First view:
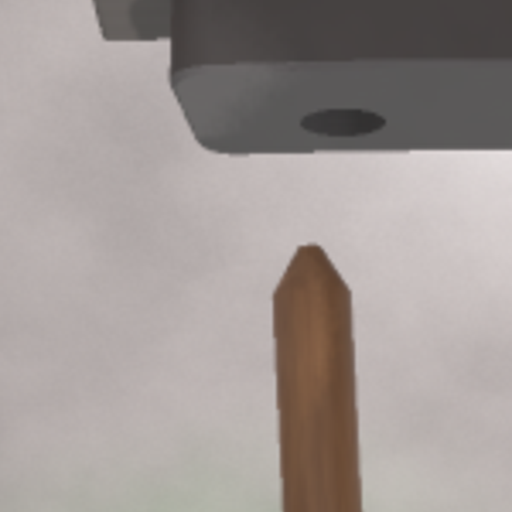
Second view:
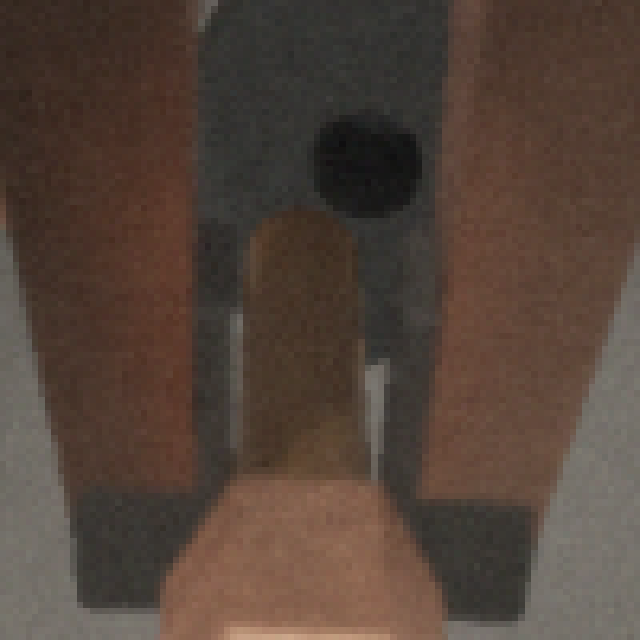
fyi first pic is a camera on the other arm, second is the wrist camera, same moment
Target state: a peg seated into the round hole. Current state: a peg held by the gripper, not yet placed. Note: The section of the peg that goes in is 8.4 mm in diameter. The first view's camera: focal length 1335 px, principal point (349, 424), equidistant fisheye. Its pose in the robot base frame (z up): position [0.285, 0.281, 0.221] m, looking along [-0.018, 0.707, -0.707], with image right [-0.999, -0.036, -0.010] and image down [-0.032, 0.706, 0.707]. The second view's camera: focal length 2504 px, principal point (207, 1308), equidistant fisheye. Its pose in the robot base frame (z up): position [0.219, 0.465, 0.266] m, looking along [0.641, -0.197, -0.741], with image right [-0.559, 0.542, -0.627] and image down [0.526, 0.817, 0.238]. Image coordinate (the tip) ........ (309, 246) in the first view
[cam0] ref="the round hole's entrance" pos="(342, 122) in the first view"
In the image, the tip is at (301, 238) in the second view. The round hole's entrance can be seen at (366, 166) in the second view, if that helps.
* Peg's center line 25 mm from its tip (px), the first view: (321, 483)
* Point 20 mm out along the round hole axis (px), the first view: (344, 300)
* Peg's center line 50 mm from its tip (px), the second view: (302, 512)
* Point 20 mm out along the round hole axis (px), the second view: (346, 240)
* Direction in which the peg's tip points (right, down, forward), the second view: [0.03, -0.69, 0.72]
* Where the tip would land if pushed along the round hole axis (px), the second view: (319, 184)
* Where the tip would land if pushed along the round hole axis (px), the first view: (309, 116)

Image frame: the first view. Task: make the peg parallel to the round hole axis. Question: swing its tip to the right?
Yes

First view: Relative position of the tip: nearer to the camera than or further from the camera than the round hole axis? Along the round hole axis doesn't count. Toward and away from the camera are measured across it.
Nearer

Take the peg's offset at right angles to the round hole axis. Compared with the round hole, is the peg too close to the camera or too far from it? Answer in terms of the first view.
Too close

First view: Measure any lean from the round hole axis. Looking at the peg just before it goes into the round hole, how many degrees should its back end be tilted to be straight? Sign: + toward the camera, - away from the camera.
+5°

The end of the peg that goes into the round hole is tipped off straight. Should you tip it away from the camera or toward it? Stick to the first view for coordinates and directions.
away

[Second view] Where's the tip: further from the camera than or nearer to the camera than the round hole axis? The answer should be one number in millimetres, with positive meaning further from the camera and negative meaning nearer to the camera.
+3

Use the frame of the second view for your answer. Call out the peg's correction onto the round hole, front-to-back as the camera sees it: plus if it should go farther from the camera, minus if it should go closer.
-3 mm
